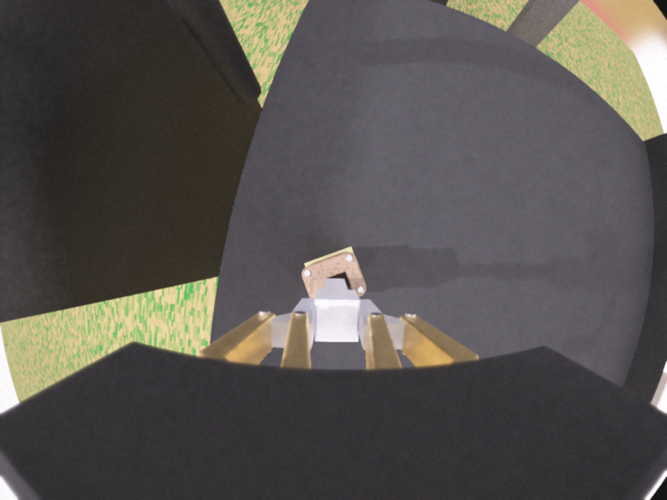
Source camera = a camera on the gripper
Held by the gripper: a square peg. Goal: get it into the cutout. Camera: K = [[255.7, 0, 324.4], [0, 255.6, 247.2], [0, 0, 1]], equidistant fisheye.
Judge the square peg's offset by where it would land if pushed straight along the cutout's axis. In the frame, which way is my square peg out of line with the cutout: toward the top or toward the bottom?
bottom

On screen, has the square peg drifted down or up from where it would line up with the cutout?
Down

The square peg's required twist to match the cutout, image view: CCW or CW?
CCW

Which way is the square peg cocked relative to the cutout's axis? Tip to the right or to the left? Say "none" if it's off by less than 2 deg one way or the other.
none

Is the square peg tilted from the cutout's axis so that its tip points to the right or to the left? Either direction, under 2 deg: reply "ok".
ok

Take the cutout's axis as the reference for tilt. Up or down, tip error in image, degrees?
Up 2°

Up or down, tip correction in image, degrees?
Down 2°
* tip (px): (334, 287)
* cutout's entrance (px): (339, 284)
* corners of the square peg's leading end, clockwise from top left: (325, 278), (344, 278), (343, 296), (325, 296)
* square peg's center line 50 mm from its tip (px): (335, 302)
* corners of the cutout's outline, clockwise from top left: (326, 278), (345, 271), (352, 290), (333, 297)
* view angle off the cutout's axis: 8 deg
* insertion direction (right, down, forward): [0.05, 0.01, 1.00]
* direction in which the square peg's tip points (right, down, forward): [0.02, -0.03, 1.00]

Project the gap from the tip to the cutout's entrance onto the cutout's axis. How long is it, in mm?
Hard to tell when looking along the axis: about 0 to 19 mm. A side view would help.
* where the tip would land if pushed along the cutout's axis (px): (334, 286)
